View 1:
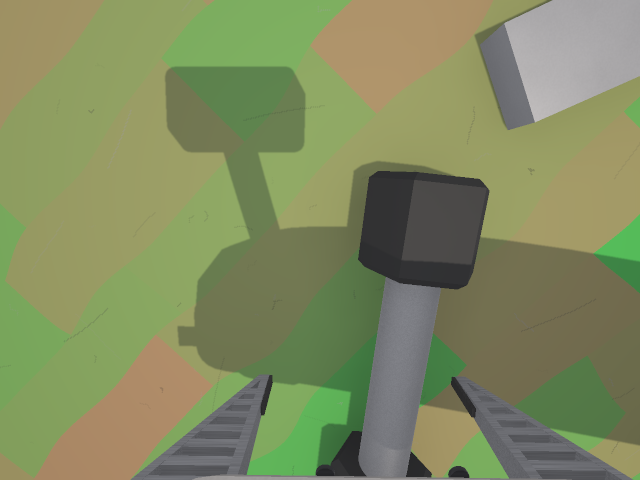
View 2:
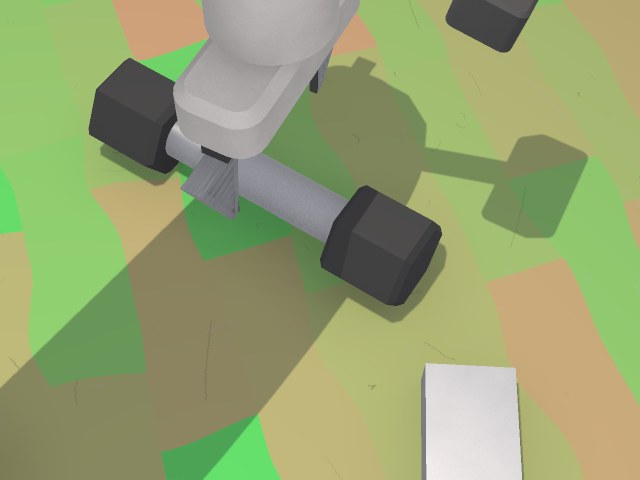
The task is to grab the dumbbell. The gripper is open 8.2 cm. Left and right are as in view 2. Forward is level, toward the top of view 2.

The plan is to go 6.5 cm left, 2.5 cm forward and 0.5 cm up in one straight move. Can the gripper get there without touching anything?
Yes.
